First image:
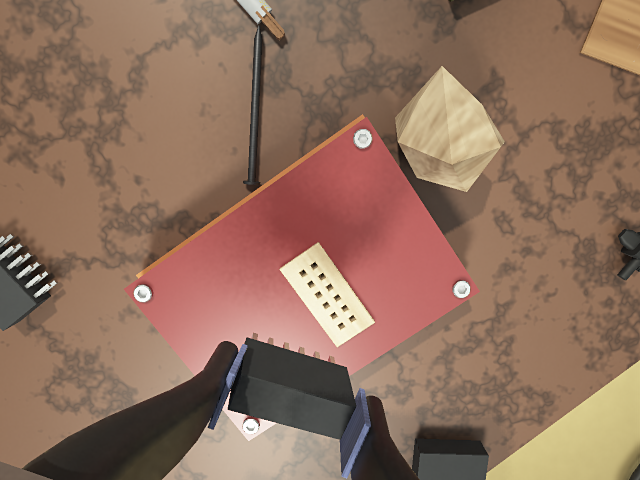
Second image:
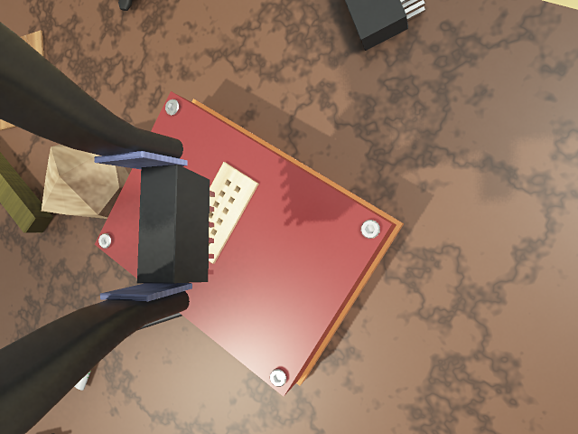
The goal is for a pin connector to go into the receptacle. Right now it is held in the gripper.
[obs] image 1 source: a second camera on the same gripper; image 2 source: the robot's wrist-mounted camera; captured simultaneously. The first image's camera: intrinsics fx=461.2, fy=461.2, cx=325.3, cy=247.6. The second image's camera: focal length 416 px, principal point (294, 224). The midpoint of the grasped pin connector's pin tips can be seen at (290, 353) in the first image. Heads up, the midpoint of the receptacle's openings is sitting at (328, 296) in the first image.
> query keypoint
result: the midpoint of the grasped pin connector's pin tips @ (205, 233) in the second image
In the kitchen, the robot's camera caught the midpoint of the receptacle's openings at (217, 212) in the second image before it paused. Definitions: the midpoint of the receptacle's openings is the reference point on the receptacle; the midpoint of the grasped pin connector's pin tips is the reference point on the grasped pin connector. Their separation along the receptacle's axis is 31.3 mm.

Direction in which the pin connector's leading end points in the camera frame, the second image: [0.26, 0.12, 0.96]
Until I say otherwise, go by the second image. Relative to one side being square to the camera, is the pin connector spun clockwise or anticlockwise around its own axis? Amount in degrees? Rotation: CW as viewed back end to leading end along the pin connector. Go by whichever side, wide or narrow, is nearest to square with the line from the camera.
Anticlockwise, 12°
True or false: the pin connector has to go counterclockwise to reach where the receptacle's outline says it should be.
False.
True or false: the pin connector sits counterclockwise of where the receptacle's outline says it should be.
True.
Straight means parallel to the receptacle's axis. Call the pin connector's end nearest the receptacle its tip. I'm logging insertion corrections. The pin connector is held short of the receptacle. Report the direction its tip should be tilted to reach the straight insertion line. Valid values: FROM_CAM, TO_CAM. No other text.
TO_CAM
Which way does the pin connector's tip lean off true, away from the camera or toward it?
Away
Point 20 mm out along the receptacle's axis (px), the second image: (190, 210)
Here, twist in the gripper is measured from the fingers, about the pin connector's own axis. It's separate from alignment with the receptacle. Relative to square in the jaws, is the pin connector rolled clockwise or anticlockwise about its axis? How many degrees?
0°
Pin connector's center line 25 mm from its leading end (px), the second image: (162, 224)
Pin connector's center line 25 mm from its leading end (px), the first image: (292, 402)
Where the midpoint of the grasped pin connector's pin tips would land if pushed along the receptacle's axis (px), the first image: (295, 318)
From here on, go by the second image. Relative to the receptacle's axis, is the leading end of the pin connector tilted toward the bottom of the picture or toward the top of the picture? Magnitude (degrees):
Down, 6°
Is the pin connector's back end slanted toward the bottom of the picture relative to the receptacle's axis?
No
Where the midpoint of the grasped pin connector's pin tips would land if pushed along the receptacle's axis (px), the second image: (246, 232)
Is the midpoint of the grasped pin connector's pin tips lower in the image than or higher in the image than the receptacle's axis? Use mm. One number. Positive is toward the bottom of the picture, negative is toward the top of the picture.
7.6
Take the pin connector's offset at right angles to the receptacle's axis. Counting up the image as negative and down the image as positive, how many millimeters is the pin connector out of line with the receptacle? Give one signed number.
+7.6 mm
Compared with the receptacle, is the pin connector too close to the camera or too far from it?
Too close
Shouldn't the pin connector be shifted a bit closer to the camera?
No
